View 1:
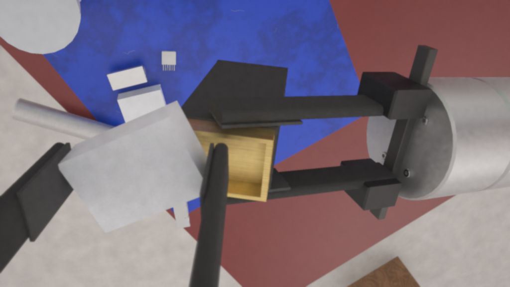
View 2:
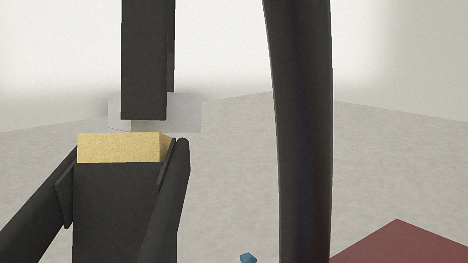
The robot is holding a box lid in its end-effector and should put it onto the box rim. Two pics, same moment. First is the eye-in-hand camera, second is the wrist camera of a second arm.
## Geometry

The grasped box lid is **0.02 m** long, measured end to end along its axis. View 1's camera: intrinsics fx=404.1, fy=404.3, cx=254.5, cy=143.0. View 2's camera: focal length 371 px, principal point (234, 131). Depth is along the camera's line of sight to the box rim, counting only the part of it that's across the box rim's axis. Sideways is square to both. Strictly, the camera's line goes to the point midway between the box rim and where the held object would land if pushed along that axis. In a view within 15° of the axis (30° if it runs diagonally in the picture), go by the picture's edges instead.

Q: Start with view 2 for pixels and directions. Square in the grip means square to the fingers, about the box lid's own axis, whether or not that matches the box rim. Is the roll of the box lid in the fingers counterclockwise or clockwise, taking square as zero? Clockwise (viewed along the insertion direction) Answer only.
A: Counterclockwise
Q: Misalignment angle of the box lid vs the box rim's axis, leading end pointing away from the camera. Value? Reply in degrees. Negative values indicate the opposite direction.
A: 8
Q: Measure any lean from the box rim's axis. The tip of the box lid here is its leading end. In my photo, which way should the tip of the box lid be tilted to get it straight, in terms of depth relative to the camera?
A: Toward the camera
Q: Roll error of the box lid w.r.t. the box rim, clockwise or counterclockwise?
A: Counterclockwise
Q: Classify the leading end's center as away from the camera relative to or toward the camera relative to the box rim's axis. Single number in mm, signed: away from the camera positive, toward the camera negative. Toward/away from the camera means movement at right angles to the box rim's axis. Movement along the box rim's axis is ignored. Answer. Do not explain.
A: 32
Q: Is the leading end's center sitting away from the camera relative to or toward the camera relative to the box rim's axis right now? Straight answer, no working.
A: Away
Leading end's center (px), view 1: (146, 157)
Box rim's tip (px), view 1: (219, 165)
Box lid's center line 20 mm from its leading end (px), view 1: (134, 178)
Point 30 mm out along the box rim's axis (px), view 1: (204, 202)
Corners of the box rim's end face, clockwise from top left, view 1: (169, 127), (273, 140), (266, 201), (169, 188)
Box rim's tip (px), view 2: (132, 136)
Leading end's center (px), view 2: (151, 129)
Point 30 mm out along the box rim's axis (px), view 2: (132, 73)
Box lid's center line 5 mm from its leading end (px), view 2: (151, 120)
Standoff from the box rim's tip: 6 mm
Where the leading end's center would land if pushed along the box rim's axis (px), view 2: (151, 140)
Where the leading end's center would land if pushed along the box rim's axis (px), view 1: (150, 151)
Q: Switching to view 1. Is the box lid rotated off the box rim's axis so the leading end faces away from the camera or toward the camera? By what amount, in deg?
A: Away, 5°
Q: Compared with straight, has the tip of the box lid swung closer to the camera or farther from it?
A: farther
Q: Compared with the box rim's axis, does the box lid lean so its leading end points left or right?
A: Left
